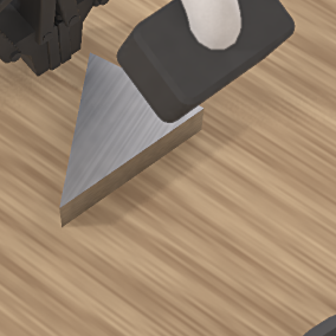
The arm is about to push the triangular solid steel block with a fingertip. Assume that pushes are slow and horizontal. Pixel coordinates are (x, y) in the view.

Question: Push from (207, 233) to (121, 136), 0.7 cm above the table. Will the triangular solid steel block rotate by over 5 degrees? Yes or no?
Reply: No
